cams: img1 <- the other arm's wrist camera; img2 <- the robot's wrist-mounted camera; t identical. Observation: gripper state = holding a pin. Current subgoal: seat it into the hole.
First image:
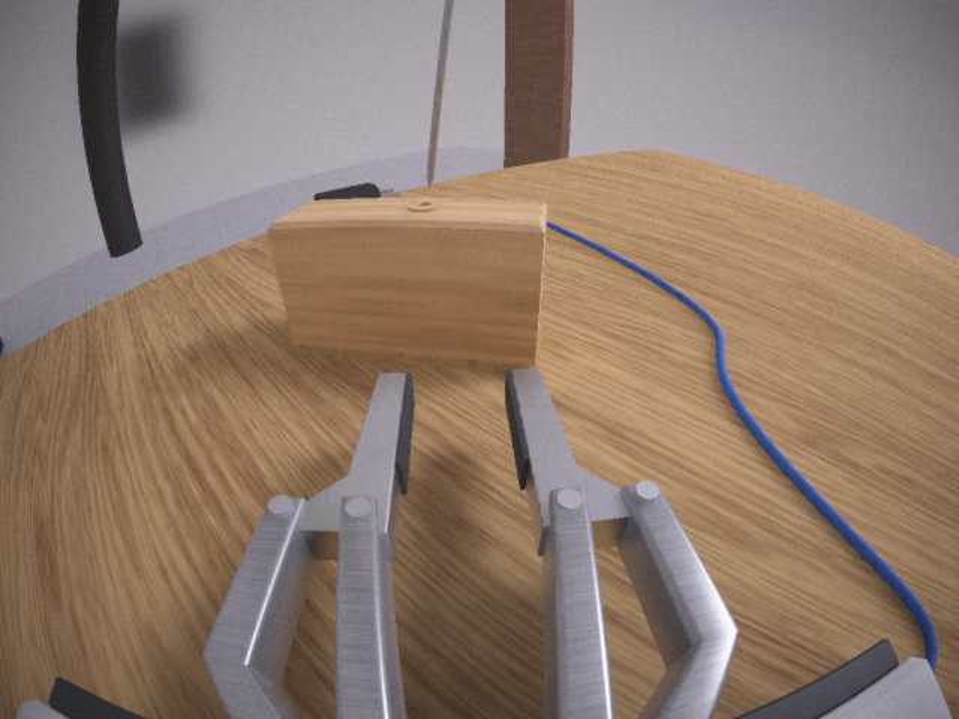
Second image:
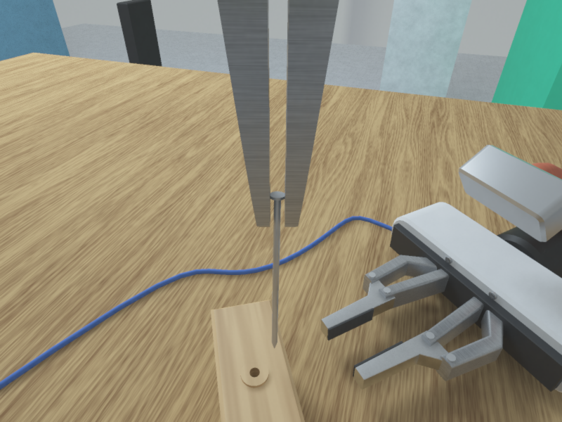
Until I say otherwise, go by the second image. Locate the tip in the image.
(274,348)
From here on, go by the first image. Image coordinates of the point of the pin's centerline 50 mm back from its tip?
(446,29)
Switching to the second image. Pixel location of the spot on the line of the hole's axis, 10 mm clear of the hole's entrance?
(253,359)
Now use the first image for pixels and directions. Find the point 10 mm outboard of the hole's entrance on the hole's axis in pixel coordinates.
(423,175)
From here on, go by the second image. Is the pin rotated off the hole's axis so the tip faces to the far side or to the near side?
near side
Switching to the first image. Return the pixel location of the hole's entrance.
(424,204)
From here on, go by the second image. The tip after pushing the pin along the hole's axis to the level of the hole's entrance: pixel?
(274,358)
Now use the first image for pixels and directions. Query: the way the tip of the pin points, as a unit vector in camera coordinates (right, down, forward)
[-0.13, 0.77, 0.63]
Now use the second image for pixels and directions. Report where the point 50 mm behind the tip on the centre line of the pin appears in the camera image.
(276,252)
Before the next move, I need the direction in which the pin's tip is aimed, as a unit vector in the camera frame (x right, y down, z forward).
[-0.02, 0.89, 0.46]
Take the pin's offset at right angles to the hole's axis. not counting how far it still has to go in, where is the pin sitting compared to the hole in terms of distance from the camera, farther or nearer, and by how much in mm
farther, 6.3 mm
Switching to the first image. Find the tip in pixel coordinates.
(429,189)
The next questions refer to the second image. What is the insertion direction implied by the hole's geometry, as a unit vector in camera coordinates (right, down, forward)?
[-0.01, 0.81, 0.58]
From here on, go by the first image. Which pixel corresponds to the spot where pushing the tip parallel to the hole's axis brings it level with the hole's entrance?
(430,212)
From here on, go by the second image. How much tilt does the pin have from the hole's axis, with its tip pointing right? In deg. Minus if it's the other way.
-1.4
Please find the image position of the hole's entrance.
(254,372)
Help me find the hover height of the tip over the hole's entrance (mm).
7.6 mm
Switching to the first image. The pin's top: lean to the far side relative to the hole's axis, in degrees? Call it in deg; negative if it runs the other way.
-5.0
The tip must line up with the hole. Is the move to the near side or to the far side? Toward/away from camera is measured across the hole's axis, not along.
far side
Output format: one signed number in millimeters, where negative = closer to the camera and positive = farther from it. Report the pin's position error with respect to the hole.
-10.8
